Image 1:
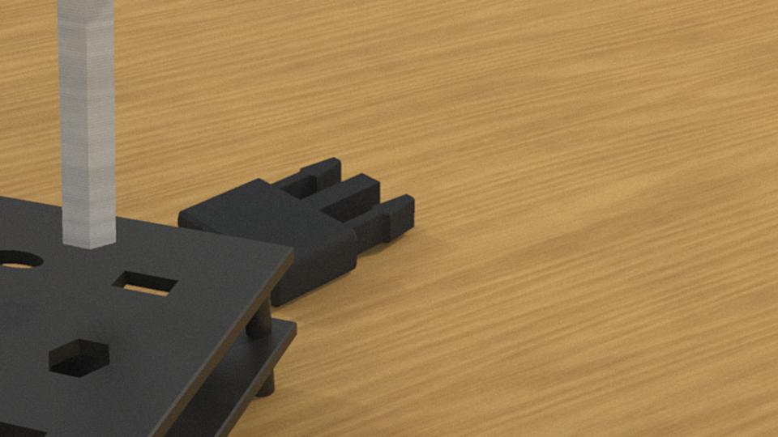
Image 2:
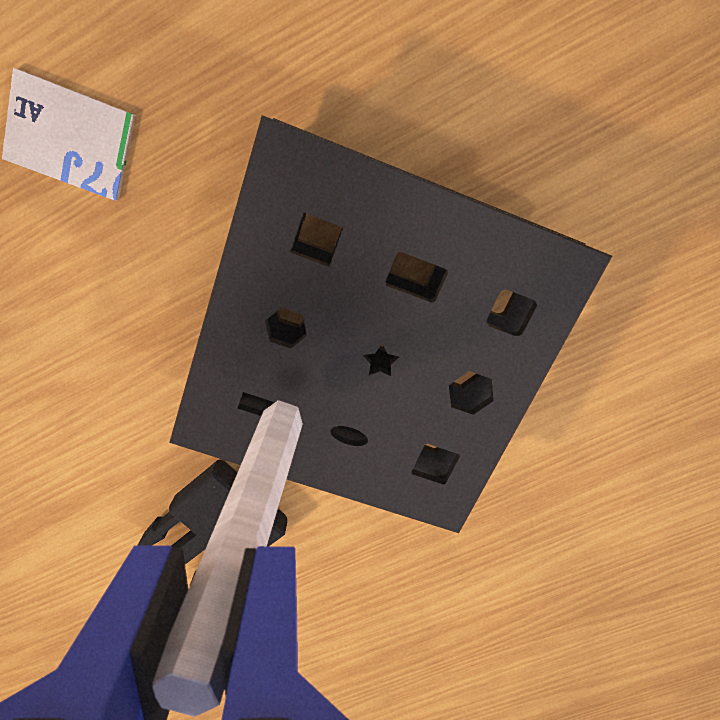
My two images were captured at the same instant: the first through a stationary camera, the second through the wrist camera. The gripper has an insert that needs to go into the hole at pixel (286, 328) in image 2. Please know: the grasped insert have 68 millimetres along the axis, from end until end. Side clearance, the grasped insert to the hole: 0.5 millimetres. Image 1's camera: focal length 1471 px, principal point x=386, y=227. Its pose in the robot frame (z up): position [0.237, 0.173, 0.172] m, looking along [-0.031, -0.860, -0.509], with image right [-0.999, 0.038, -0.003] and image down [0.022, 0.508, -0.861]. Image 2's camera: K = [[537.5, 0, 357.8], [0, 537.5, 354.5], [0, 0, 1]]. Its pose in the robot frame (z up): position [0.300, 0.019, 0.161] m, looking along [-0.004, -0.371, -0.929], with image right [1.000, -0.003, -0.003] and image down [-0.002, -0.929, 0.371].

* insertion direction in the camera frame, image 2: [0.00, -0.37, 0.93]
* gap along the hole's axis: 11.4 mm
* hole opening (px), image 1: x=79, y=357
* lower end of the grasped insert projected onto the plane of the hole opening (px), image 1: x=96, y=293
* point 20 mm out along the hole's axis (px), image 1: x=65, y=254
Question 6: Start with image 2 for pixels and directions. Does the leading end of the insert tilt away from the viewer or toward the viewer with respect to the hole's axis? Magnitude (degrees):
7° toward
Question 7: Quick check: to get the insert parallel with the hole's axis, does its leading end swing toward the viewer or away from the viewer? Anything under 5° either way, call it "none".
away
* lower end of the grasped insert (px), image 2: x=283, y=416
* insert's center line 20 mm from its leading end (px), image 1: x=87, y=128
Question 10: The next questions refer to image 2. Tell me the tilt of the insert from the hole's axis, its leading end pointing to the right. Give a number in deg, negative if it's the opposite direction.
2
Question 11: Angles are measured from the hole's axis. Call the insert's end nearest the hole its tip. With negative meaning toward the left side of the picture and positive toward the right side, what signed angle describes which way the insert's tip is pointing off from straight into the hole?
+2°
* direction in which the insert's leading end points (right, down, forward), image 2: [0.08, -0.46, 0.88]
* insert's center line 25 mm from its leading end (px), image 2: x=259, y=484
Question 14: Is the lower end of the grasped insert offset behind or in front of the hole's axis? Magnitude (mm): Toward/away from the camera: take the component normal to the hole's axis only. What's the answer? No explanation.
18.4 mm behind
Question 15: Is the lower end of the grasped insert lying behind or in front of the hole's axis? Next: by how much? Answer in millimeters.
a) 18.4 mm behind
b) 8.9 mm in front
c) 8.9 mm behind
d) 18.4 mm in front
a
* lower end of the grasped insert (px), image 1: x=89, y=237
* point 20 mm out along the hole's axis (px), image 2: x=274, y=357
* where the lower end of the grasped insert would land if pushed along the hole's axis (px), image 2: x=289, y=396
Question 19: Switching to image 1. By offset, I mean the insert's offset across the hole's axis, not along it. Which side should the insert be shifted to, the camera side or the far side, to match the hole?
The camera side, 19.0 mm.
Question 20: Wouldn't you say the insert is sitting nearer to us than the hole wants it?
No
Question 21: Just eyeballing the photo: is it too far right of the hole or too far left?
It's too far right.
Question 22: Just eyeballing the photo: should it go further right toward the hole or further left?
It should go further left.
